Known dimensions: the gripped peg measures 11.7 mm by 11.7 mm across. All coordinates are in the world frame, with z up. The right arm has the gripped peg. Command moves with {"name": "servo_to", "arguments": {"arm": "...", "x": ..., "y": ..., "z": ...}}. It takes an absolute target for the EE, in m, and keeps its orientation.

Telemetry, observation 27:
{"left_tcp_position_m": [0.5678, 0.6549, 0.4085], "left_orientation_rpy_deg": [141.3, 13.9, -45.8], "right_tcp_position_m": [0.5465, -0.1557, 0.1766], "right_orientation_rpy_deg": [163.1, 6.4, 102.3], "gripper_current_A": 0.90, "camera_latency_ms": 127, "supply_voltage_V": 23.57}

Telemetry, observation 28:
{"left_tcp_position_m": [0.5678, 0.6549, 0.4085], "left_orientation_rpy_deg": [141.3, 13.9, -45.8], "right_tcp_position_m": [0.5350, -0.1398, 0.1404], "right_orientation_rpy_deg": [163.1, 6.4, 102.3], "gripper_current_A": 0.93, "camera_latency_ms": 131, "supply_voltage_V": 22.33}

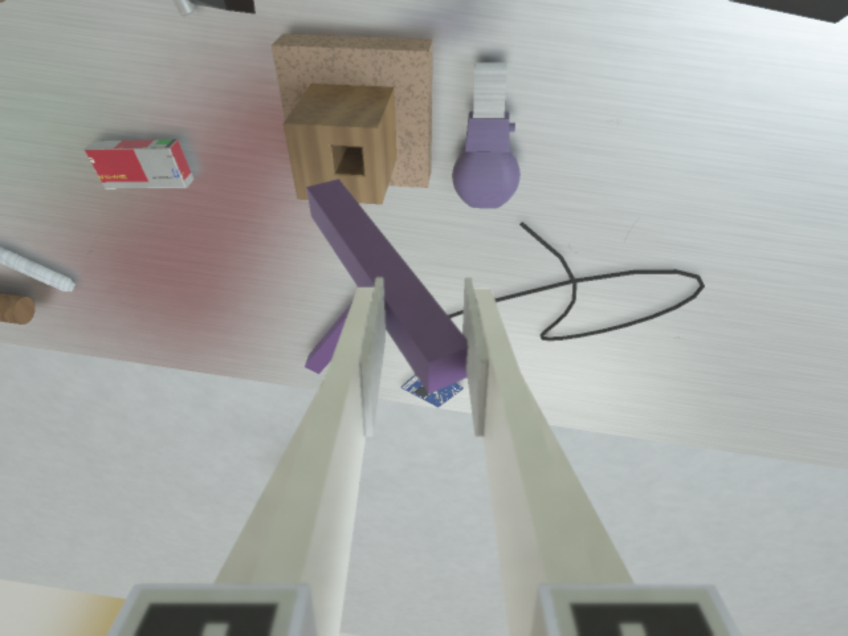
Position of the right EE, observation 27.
[0.5465, -0.1557, 0.1766]

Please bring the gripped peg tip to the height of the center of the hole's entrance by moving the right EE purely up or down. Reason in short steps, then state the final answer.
Now at [0.5350, -0.1398, 0.1404]
Move by [0.0000, 0.0000, -0.0311]
x: 0.5350 + 0.0000 = 0.5350
y: -0.1398 + 0.0000 = -0.1398
z: 0.1404 - 0.0311 = 0.1093
Answer: {"name": "servo_to", "arguments": {"arm": "right", "x": 0.5350, "y": -0.1398, "z": 0.1093}}

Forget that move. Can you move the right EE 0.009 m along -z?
{"name": "servo_to", "arguments": {"arm": "right", "x": 0.5350, "y": -0.1398, "z": 0.1314}}
